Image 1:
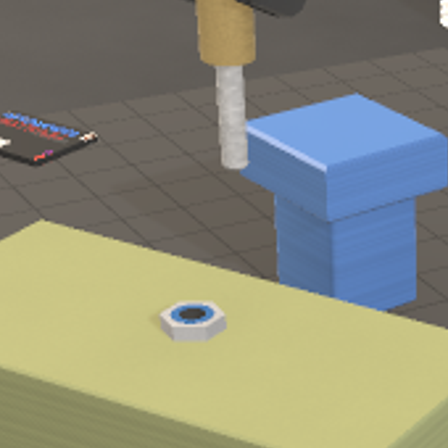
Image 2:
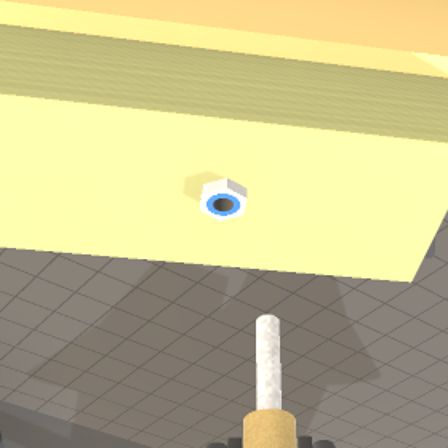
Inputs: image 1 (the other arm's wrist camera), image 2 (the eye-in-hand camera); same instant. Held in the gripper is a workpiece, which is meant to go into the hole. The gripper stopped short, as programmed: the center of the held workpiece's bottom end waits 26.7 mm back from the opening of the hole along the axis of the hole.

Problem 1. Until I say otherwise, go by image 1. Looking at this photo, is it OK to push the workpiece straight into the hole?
No. Move the workpiece 8.3 mm left and 2.7 mm to the far side. Then slide it straight in.
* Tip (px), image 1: [235, 167]
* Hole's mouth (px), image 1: [192, 314]
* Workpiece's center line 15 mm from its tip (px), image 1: [229, 75]
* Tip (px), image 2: [267, 318]
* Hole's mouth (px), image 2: [223, 204]
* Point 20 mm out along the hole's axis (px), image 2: [220, 290]
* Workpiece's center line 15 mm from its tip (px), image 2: [269, 402]
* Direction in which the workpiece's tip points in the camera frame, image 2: [-0.02, -0.64, 0.77]
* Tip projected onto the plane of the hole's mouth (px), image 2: [265, 199]
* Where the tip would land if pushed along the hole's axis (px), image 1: [245, 318]
